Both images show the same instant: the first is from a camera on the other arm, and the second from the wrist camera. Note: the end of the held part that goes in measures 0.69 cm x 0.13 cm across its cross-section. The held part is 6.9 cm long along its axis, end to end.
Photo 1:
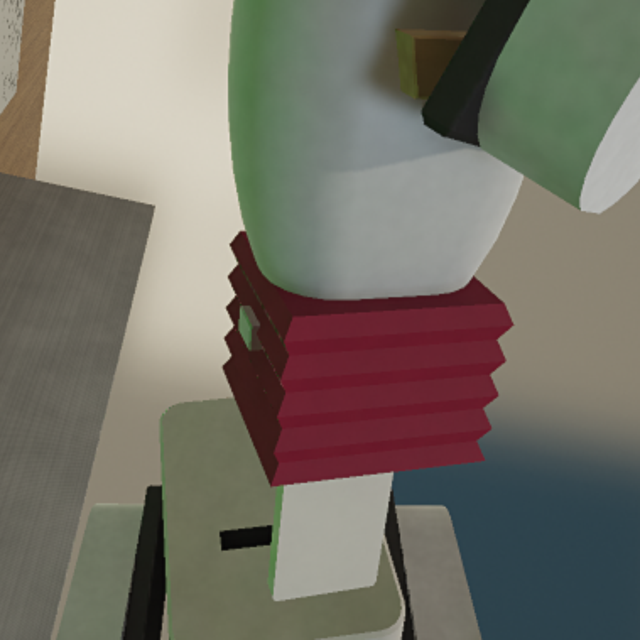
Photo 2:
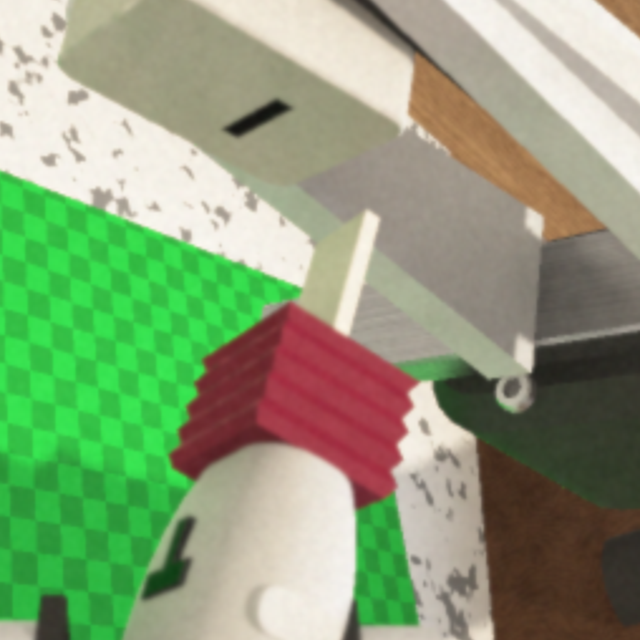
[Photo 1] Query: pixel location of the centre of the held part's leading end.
x=321, y=586

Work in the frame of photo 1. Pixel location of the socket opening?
x=268, y=535

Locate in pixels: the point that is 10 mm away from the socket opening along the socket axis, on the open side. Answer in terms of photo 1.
x=268, y=447

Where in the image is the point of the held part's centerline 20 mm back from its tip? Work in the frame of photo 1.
x=357, y=309

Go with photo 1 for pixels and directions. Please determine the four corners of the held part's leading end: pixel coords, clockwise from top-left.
x=267, y=586, x=368, y=571, x=375, y=585, x=272, y=602

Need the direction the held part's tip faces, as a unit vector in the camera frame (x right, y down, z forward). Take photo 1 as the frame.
[-0.07, 0.92, 0.38]

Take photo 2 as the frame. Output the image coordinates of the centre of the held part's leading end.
x=347, y=230

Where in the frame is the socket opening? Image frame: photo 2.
x=256, y=118

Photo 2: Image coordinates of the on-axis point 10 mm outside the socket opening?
x=234, y=229

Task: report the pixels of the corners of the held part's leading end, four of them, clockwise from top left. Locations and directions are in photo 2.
x=315, y=243, x=367, y=208, x=379, y=216, x=328, y=251

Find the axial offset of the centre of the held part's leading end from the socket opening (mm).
6.7

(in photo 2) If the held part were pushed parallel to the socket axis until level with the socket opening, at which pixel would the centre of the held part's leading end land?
x=358, y=158

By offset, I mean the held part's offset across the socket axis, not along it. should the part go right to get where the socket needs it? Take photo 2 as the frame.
no

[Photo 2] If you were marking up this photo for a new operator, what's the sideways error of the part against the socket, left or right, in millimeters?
Right, 8.6 mm

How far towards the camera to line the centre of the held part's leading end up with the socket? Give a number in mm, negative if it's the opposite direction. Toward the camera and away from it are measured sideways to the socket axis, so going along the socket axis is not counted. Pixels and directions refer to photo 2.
3.3

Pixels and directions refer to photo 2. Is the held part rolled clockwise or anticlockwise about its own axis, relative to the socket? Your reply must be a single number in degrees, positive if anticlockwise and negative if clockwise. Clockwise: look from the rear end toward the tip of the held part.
6.8

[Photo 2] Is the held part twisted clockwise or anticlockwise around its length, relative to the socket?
anticlockwise

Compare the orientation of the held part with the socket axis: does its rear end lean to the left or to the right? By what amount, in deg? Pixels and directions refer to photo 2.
6.1° left

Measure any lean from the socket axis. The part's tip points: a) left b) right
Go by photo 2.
b

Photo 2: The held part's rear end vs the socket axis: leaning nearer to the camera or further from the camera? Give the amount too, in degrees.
11.4° nearer

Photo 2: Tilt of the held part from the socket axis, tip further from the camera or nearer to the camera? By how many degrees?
11.4° further
